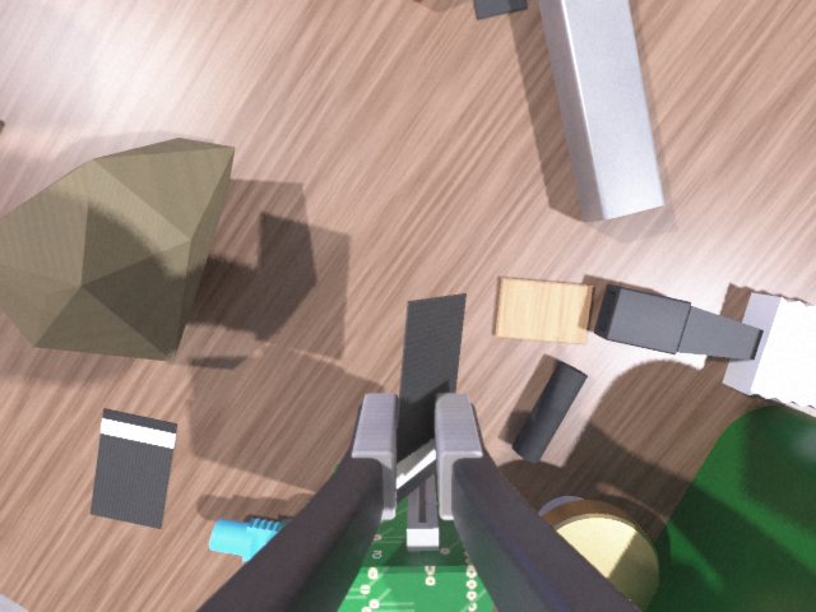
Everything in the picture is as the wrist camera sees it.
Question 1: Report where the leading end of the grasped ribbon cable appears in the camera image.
(421, 482)

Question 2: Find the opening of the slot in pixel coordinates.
(421, 485)

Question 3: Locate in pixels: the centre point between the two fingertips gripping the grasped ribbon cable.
(416, 421)

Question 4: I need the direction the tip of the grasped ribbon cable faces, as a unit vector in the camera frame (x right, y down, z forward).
[-0.09, 0.99, 0.14]

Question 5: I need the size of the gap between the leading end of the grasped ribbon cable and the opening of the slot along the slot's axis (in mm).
2.0 mm

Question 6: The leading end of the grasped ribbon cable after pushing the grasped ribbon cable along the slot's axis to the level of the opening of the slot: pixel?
(421, 490)

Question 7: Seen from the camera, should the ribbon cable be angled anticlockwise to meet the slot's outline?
Yes

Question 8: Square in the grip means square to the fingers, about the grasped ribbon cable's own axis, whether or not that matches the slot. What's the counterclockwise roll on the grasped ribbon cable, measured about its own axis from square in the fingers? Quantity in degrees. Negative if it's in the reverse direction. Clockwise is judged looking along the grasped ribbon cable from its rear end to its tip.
-30
